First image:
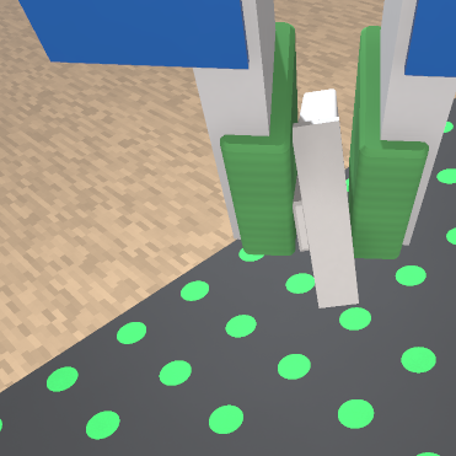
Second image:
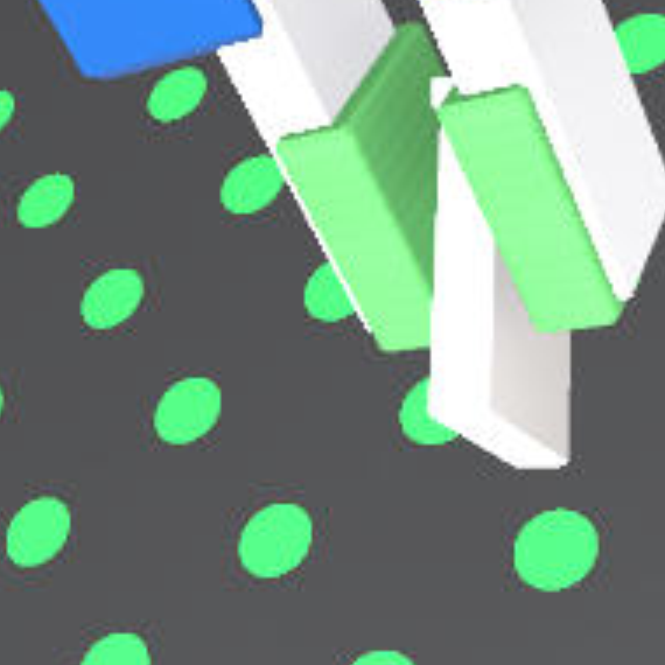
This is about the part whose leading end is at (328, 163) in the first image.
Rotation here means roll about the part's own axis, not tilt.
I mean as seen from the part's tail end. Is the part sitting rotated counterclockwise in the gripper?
Yes
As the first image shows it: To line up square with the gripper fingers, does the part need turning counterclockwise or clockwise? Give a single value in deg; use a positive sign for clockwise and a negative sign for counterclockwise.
10
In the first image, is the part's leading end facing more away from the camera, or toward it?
Away
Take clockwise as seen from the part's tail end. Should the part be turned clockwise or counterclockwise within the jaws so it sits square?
Clockwise
